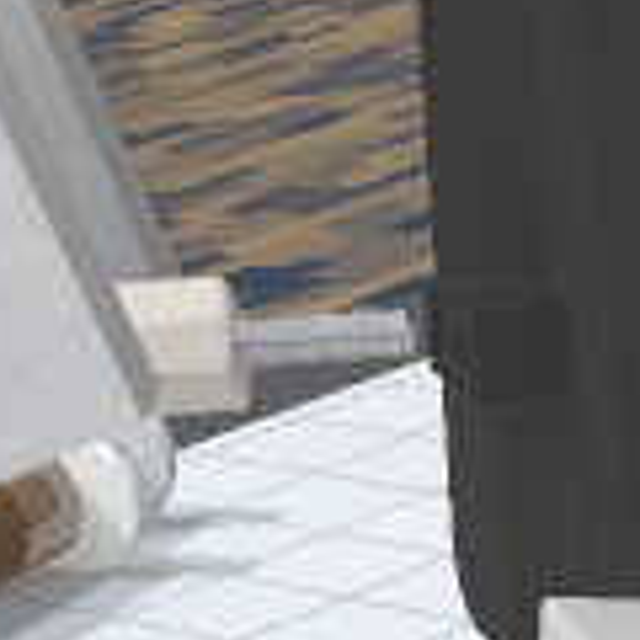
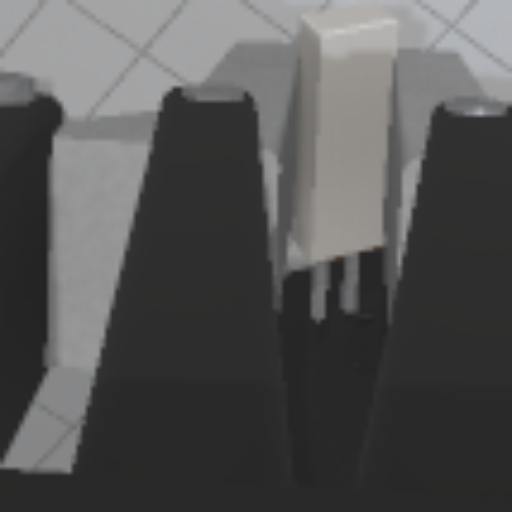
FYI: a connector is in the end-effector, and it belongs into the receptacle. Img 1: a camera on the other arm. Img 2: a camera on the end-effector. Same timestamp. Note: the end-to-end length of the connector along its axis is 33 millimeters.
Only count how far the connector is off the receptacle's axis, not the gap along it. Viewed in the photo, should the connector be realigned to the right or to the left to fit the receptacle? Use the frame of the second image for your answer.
Right

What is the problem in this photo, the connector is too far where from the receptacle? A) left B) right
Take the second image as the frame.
A

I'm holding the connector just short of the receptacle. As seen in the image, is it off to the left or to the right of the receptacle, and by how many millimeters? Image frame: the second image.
To the left, 4.3 mm

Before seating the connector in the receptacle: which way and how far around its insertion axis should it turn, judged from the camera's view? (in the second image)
clockwise 29°

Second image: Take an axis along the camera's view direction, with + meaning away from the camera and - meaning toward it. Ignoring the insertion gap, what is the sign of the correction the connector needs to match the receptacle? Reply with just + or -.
+

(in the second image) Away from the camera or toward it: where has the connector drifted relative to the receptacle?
Toward it

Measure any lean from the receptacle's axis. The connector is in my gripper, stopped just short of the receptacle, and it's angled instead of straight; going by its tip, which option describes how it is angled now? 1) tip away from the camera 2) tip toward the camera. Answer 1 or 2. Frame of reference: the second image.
1

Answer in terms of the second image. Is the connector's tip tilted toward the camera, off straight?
No.

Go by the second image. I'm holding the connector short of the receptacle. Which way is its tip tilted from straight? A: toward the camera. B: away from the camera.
B

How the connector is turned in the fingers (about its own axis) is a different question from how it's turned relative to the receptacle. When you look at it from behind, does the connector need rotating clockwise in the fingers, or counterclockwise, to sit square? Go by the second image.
clockwise

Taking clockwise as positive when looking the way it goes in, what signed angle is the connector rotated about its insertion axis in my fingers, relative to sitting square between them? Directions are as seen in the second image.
-29°

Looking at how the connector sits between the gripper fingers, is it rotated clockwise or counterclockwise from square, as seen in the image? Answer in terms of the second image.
Counterclockwise

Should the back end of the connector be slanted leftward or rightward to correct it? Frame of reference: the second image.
It should be slanted leftward.

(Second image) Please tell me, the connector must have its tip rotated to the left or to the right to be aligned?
To the right.
